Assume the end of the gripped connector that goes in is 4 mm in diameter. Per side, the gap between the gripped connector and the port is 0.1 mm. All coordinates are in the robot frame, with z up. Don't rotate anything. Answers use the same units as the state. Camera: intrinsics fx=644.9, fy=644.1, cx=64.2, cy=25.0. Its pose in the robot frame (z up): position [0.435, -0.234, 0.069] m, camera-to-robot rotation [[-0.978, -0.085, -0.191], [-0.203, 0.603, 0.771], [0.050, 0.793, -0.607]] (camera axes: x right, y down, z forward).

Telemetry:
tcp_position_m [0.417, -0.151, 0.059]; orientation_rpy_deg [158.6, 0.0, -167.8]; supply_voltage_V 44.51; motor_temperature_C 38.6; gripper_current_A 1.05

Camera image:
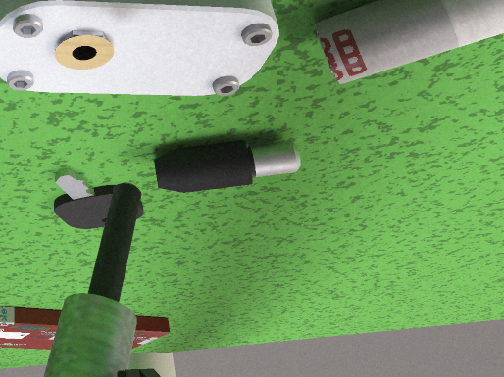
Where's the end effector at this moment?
[0.417, -0.151, 0.059]

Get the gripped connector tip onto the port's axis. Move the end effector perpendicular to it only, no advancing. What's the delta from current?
[0.003, 0.005, 0.000]

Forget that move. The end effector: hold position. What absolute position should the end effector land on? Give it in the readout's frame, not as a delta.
[0.417, -0.151, 0.059]
